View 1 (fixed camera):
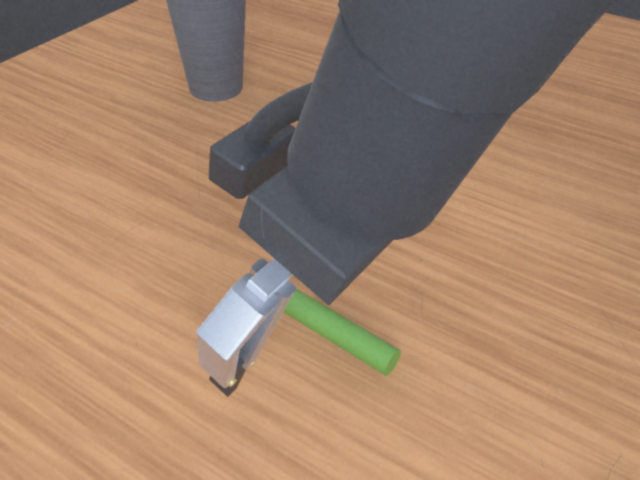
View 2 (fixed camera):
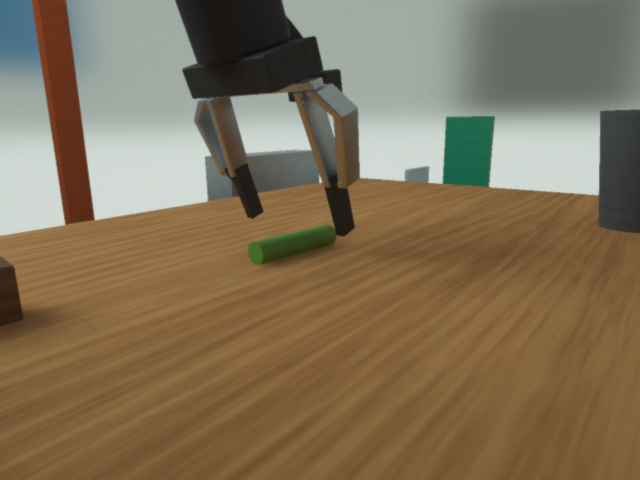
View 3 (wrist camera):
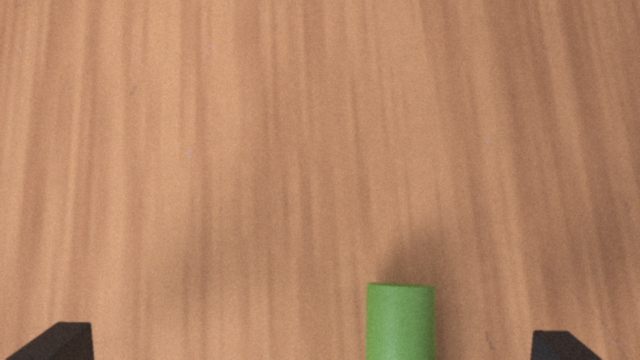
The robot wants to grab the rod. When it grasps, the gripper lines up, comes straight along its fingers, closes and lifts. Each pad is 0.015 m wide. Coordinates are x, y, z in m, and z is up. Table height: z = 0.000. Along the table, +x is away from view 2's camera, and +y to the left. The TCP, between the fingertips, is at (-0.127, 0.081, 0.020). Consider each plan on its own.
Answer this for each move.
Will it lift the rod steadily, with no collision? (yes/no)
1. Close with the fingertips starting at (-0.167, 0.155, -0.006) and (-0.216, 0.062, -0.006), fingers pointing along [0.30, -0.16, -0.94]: no
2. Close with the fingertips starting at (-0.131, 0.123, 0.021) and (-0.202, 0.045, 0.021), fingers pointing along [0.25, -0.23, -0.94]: no
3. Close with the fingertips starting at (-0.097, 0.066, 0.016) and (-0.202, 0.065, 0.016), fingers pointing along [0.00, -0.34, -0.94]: no
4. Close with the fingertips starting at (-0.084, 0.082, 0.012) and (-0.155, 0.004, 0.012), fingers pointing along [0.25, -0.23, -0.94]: no
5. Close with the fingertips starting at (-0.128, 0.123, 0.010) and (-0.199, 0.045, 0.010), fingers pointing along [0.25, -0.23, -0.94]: yes
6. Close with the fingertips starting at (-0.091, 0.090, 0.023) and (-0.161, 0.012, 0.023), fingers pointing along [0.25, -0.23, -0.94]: no
